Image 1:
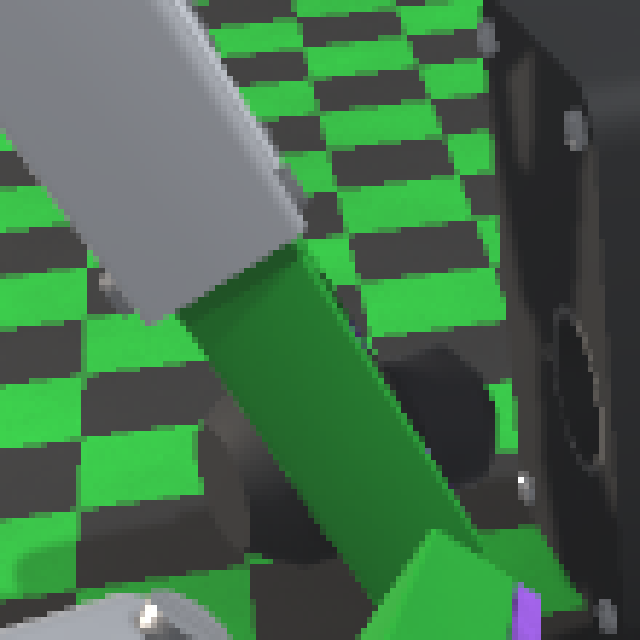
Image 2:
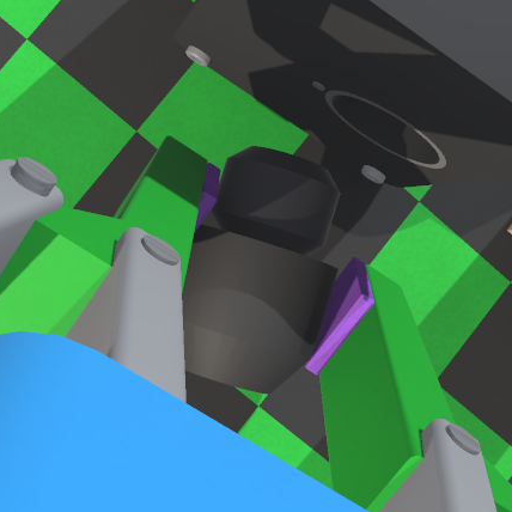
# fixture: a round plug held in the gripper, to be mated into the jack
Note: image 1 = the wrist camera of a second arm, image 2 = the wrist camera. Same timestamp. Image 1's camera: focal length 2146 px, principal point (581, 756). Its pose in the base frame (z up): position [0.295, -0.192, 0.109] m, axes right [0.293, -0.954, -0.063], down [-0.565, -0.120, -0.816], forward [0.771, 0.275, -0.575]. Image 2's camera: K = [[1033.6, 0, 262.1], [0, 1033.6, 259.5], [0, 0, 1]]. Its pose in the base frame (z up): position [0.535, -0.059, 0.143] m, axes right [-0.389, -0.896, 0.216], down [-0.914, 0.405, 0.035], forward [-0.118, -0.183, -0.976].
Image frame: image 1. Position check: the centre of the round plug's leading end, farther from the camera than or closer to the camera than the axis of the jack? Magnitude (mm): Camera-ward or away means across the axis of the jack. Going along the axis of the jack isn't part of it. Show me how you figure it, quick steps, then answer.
Image 1: tip at (473, 408), jack at (576, 390)
Image 2: tip at (288, 159), jack at (385, 130)
Let g be the gap along the axis, d the offset away from image 1's camera, and s the offset downward in image 1
s ≈ -0.2 mm
In image 1 it looks 13.5 mm out along the axis: 0.97 g + 0.24 d = 13.5
In image 2 it looks -10.3 mm across the axis (right is positive): -0.98 d + 0.22 s = -10.3
Solving: g = 11.3 mm, d = 10.5 mm
Answer: 10.5 mm farther
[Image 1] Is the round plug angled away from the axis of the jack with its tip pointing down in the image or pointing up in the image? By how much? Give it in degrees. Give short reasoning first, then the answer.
Tip at (473, 408)
30 mm back along its center line: (261, 476)
If it were straight, that would be at (243, 453)
The difference has a component of 25.7 px down in the image
At about 8.15 px/mm, that's 25.7 / 8.15 = 3.2 mm
Its tail end leans asin(3.2 / 30) = 6° that way, so its tip points up in the image
Answer: 6° up
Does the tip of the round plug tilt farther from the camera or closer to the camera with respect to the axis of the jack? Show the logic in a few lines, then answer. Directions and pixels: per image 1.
If it were straight, the round plug would be seen about 79° from end-on
It's seen about 66° from end-on
Its tail end leans 79 - 66 = 13° closer to the camera, so its tip points farther from the camera
Answer: Farther
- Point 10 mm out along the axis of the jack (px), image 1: (500, 405)
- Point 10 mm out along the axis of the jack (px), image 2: (351, 185)
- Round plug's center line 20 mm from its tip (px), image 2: (250, 283)
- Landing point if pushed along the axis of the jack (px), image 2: (326, 98)
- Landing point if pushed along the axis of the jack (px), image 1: (557, 392)
